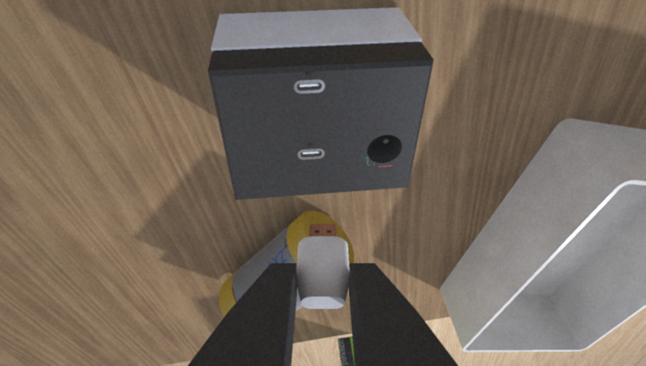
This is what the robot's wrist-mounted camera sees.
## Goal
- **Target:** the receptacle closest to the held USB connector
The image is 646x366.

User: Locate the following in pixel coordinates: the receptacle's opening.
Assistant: [311, 154]

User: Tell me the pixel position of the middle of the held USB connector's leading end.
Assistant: [323, 226]

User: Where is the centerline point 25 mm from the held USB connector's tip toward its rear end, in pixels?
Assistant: [323, 299]

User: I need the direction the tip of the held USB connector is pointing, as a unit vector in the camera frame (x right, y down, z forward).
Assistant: [0.00, -0.68, 0.74]

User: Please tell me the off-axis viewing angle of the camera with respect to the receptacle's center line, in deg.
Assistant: 38 deg

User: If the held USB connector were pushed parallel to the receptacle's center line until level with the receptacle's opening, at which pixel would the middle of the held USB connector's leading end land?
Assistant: [311, 140]

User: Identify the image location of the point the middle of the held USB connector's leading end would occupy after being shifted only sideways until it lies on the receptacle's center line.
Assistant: [322, 240]

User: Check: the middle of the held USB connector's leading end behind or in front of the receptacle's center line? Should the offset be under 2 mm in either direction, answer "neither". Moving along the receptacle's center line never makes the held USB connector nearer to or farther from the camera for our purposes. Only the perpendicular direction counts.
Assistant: In front

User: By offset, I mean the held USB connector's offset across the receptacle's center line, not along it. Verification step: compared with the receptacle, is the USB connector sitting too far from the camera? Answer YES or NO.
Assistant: NO

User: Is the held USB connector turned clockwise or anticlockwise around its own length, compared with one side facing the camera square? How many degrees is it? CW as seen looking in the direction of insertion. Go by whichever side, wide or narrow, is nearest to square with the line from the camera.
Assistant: 0 deg

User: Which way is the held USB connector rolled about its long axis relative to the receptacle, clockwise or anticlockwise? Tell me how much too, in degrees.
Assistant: 0 deg

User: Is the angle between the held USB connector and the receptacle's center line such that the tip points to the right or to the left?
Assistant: Right
